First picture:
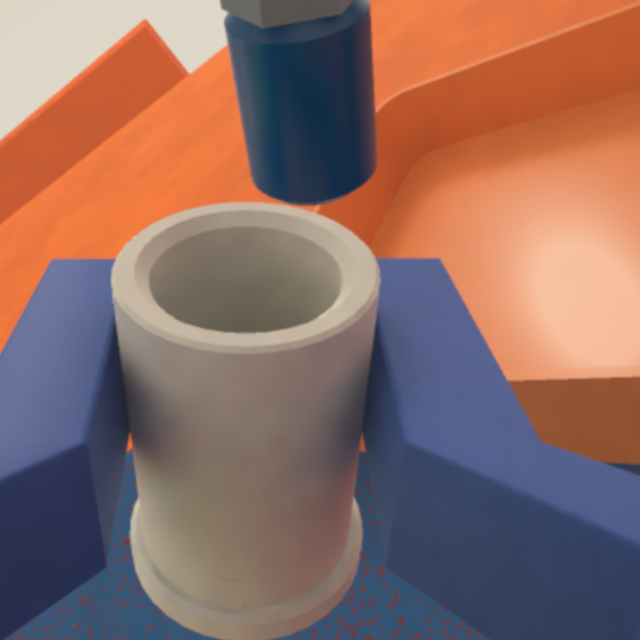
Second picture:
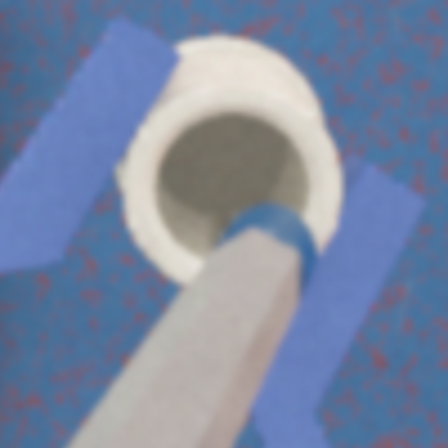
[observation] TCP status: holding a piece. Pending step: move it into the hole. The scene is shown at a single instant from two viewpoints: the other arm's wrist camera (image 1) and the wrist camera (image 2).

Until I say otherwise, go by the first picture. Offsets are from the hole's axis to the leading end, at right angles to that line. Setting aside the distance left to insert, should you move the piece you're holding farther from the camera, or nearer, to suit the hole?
Farther
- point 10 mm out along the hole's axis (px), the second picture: [237, 207]
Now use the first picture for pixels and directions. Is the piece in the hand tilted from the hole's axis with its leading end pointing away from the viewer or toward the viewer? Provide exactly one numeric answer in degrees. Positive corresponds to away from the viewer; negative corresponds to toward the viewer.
6
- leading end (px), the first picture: [314, 176]
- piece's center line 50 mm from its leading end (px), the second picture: [199, 370]
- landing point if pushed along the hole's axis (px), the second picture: [265, 232]
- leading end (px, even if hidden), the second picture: [271, 248]
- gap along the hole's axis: 0.009 m
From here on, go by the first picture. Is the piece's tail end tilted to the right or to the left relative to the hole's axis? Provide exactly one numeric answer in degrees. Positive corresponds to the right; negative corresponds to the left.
-8
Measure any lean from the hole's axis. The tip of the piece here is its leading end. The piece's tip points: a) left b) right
b
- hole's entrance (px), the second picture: [232, 191]
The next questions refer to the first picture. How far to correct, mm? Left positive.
5 mm
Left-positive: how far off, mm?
-5 mm
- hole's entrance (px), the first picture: [245, 265]
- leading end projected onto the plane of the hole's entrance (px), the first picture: [308, 277]
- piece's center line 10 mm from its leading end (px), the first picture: [301, 54]
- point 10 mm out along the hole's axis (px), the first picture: [245, 159]
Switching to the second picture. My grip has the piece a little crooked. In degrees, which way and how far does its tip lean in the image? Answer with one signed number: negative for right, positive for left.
-10°
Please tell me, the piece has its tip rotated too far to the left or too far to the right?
Too far to the right.
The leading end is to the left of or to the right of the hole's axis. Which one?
right
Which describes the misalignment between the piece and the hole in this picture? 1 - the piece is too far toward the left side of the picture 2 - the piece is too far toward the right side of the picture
2
